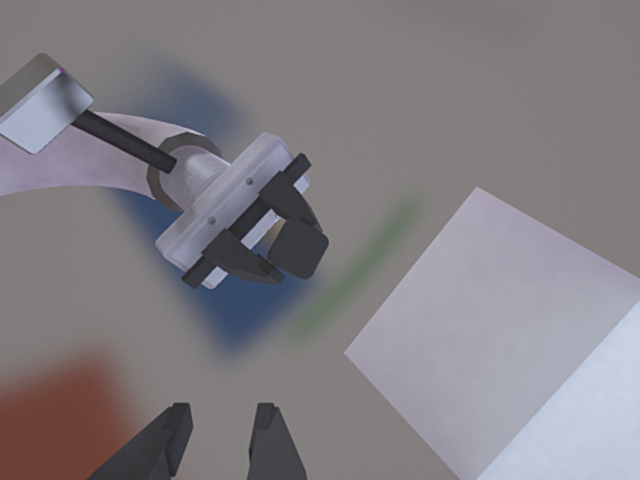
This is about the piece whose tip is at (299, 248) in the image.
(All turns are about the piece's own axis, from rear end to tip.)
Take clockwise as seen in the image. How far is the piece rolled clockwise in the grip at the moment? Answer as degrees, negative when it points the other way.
-13
